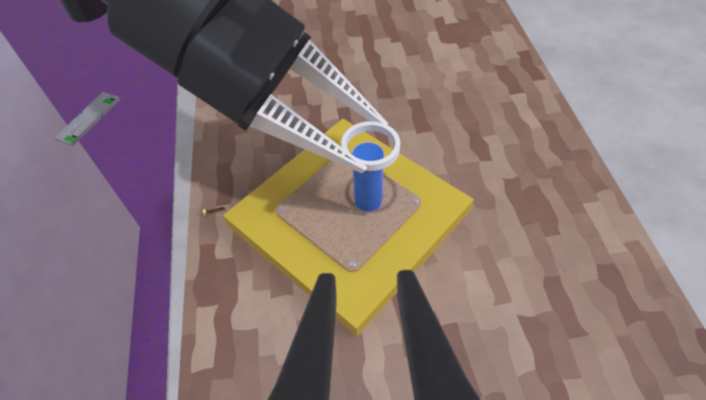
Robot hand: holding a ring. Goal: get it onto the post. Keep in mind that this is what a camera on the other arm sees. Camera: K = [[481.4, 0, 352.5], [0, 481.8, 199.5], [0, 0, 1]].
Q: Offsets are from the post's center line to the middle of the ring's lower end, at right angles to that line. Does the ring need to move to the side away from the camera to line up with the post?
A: No

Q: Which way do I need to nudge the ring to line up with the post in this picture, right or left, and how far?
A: Left, 1.9 mm
